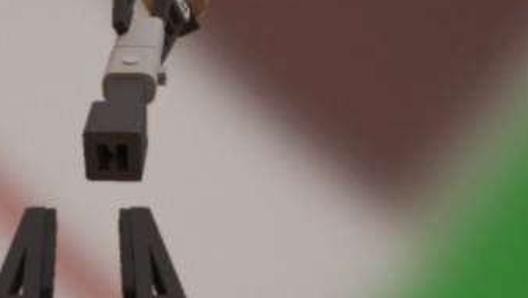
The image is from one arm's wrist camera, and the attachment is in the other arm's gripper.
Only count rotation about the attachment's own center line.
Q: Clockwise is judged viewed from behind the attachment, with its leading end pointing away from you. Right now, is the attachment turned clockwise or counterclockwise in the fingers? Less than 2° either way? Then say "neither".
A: Counterclockwise
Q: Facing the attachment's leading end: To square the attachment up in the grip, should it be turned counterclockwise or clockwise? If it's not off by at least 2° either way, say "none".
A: Counterclockwise
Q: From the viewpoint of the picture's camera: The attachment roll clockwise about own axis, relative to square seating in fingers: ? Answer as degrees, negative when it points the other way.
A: 26
